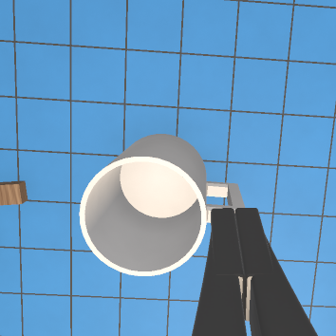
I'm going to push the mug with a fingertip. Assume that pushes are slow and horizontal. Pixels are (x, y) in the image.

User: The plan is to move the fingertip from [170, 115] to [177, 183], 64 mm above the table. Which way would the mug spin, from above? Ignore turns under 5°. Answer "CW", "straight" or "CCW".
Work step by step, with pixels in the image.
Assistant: In the image, it goes mostly down.
The center of mass is at [162, 191]. Projected to the push's height, it's at [158, 202].
The push's line passes right of the center of mass.
Pushing down, right of the center of mass, turns it clockwise.
Answer: CW
